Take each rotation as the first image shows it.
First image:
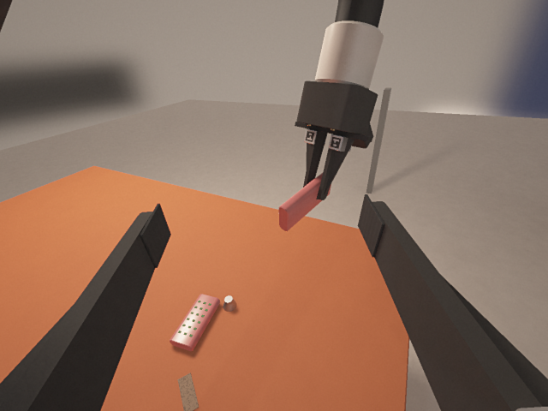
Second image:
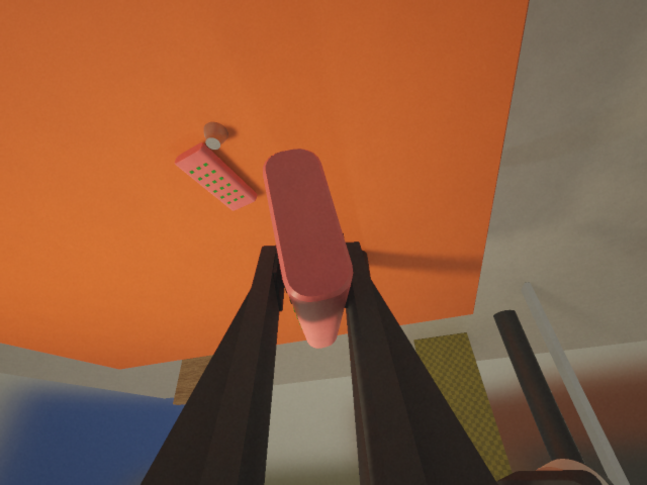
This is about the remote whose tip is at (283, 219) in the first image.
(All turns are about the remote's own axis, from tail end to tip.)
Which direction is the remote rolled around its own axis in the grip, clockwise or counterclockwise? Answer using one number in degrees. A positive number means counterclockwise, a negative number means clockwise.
-11
